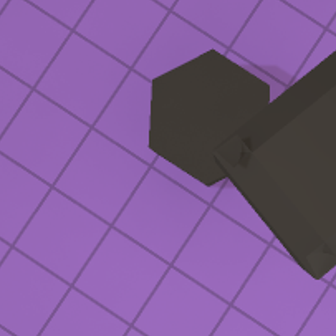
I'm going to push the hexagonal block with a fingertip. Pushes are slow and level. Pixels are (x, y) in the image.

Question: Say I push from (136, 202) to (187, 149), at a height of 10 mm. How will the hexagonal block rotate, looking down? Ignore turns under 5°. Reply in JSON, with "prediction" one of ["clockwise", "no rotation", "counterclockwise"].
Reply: {"prediction": "no rotation"}
